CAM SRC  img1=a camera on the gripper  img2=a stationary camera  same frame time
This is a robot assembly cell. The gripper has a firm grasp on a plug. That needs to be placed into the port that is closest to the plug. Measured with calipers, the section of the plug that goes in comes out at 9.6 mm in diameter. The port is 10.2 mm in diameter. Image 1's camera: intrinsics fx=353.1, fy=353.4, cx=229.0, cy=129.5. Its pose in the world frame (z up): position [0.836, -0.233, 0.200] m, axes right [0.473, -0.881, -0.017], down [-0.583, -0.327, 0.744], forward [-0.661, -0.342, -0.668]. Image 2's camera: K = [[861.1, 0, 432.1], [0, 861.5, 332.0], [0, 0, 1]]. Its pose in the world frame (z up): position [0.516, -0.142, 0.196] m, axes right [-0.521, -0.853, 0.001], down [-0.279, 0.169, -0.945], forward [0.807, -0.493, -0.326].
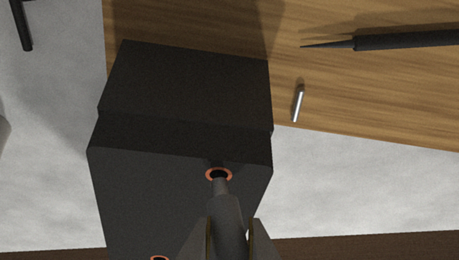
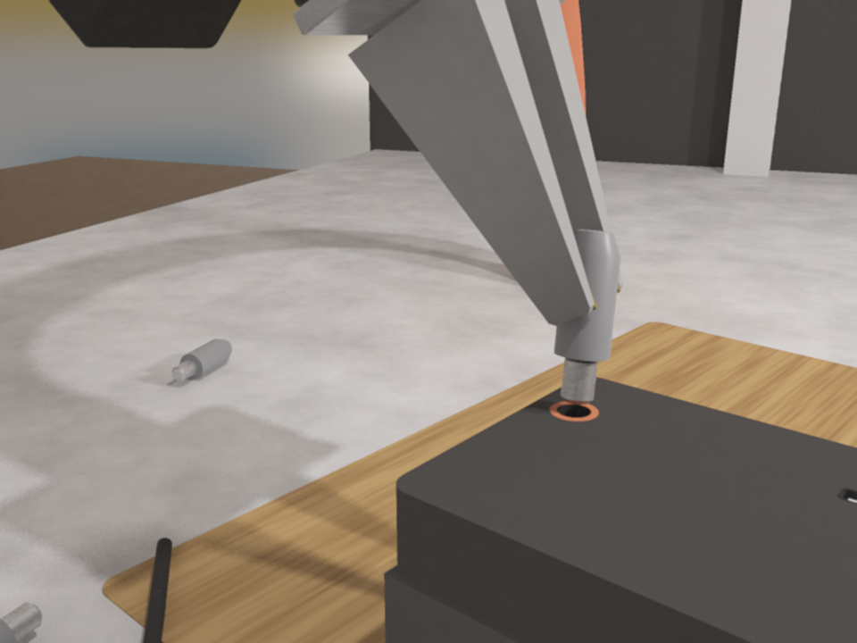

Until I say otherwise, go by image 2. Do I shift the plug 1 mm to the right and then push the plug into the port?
No. That move goes the wrong way. Tilt the plug's tail end 3 deg to the left and 10 deg nearer to the camera, pivoting on its leading end. Shift the plug 1 mm to the left. Then slide it straight in.
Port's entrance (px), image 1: (218, 174)
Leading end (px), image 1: (218, 180)
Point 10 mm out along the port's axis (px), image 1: (218, 190)
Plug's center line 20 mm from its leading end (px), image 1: (224, 213)
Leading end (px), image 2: (576, 401)
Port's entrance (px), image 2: (574, 411)
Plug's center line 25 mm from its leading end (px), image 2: (585, 318)
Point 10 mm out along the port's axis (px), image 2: (575, 379)
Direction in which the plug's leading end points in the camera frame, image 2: [-0.08, 0.98, 0.16]
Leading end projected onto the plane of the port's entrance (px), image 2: (576, 411)
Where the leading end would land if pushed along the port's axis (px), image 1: (218, 175)
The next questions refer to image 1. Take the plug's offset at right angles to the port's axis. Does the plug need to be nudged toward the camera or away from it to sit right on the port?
Toward it
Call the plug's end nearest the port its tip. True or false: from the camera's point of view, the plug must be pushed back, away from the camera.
False
